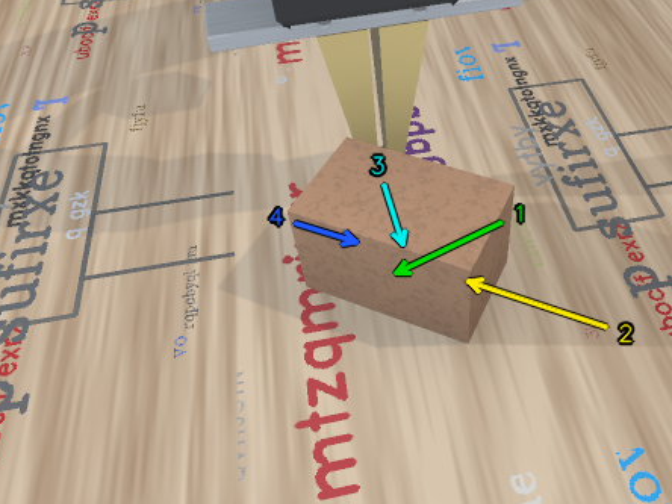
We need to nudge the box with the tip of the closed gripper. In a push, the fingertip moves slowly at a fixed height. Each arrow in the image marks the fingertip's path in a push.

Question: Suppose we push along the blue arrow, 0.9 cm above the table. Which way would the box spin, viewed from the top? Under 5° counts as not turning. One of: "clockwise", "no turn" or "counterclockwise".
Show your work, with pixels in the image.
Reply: The push goes from (295, 223) to (355, 241).
In the image, it goes mostly right.
The center of mass is at (405, 238). Projected to the push's height, it's at (407, 259).
The push's line passes through the center of mass.
Pushing right, through the center of mass, slides it with almost no turn.
Answer: no turn
